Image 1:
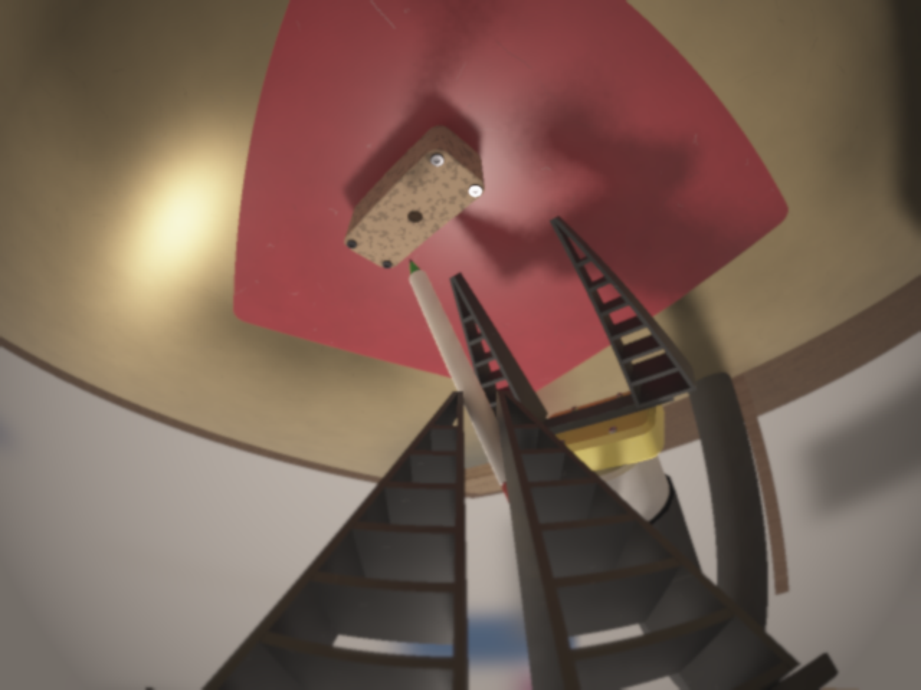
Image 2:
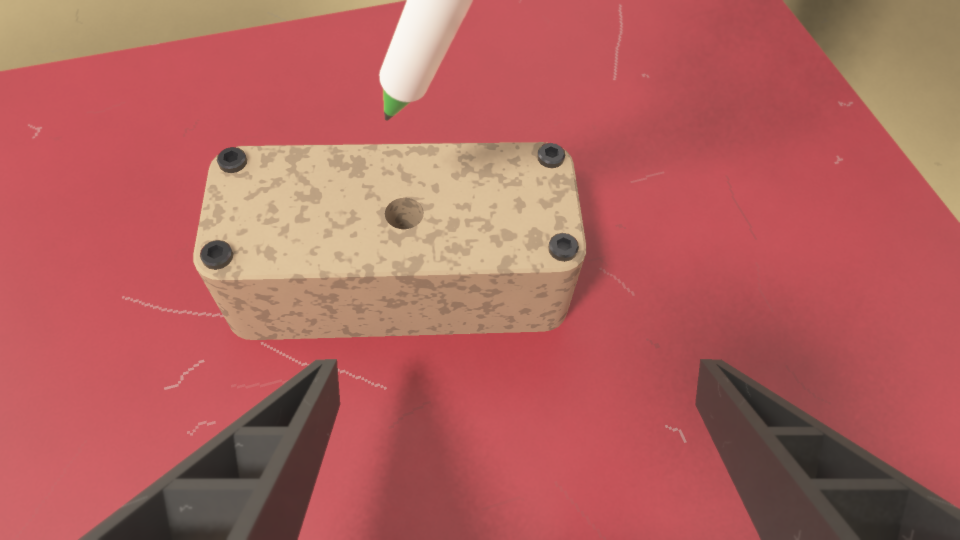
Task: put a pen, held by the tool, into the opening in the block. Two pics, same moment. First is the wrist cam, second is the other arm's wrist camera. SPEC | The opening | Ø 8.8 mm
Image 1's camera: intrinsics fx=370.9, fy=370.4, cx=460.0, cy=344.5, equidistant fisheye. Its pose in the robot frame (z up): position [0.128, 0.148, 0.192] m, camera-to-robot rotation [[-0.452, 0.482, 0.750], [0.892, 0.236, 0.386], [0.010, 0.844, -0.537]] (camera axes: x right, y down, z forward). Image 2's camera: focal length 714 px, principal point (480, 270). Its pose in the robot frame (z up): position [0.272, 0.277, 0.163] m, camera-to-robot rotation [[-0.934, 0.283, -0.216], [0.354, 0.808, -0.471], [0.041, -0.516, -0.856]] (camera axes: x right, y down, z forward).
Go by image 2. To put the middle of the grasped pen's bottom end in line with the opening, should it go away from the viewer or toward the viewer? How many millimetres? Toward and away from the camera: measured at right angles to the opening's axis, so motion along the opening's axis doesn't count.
Away, 1.0 mm
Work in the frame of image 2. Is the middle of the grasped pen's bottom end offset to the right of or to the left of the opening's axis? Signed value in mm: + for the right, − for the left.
-1.8
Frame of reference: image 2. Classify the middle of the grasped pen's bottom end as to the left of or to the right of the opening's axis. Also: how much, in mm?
Left, 1.8 mm
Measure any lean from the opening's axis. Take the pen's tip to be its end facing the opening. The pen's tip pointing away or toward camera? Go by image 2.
away
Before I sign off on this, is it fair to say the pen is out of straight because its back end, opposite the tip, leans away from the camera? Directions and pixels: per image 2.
No
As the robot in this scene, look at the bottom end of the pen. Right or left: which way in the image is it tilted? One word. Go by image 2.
left
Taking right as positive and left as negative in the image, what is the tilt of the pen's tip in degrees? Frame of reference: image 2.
-15°
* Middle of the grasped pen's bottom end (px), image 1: (409, 259)
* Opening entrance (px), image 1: (415, 216)
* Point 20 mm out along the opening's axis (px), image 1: (412, 240)
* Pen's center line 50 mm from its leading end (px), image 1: (444, 335)
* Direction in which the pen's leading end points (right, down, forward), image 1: [-0.37, -0.76, 0.54]
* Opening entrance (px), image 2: (404, 213)
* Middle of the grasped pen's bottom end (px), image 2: (386, 118)
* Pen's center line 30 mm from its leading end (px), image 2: (430, 20)
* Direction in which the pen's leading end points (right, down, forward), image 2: [-0.34, 0.30, 0.89]
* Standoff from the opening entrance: 31.9 mm
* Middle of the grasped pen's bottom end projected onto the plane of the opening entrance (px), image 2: (396, 217)
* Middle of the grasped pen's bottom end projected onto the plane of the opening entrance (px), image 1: (414, 219)
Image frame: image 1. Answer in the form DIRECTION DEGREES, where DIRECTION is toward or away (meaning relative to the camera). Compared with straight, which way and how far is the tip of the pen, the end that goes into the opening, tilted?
away 7
